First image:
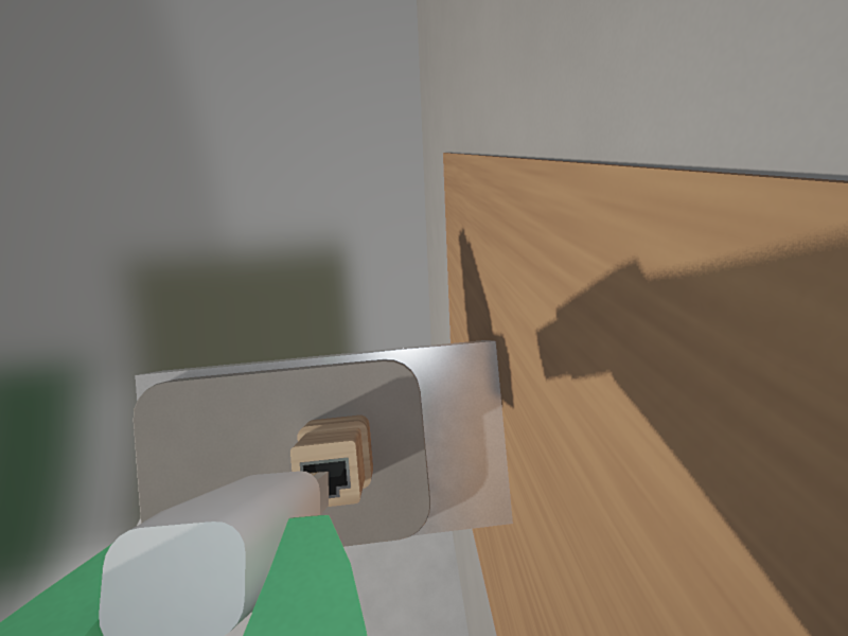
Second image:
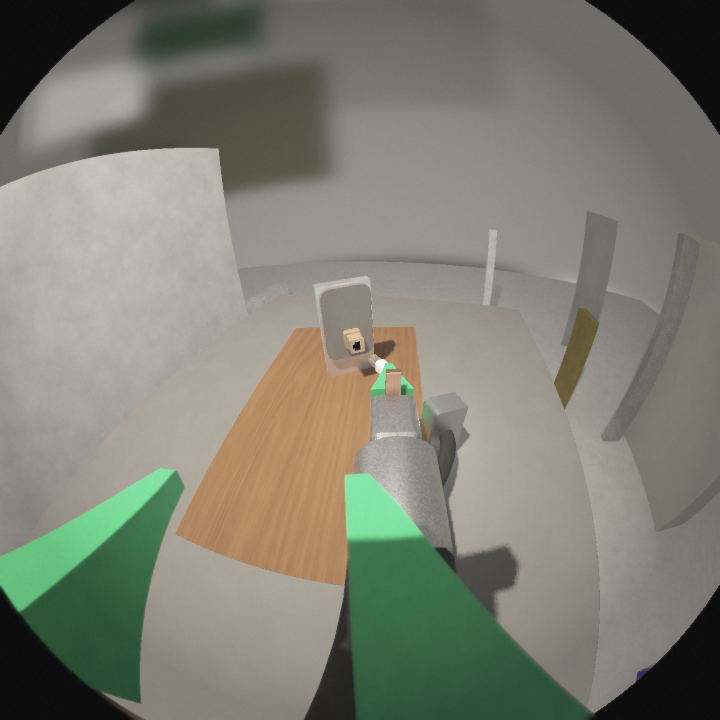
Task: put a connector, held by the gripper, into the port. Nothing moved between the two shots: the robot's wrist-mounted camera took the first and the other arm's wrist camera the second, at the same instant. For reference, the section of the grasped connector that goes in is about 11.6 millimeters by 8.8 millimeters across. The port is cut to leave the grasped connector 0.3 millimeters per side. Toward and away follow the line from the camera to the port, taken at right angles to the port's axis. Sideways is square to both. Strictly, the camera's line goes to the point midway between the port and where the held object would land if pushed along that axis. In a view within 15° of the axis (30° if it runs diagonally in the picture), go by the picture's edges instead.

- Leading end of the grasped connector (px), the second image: (372, 358)
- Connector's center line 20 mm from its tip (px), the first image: (267, 514)
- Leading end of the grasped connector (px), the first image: (300, 490)
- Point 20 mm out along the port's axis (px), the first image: (309, 505)
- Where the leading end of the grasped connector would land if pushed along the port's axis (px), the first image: (328, 446)
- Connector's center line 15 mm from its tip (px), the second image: (379, 365)

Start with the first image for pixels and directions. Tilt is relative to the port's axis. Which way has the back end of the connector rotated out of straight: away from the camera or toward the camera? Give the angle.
Toward the camera, 9.1°

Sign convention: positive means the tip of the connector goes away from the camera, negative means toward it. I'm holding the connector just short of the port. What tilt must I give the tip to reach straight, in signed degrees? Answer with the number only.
-9.1
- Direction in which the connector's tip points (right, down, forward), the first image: [-0.03, 0.22, 0.98]
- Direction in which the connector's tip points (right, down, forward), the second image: [-0.47, -0.45, 0.76]
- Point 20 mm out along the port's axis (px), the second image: (362, 354)
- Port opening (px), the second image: (357, 346)

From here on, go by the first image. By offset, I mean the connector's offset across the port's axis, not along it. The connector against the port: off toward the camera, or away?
toward the camera

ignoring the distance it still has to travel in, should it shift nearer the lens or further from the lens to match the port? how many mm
further from the lens, 7.6 mm

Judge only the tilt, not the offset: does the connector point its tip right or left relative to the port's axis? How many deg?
6.7° right
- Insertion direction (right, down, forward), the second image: [-0.29, -0.51, 0.81]
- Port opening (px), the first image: (325, 475)
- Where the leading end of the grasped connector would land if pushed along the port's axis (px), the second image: (363, 345)

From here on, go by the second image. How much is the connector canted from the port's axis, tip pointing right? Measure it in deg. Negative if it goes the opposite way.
-10.5

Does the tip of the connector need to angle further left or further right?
Further right
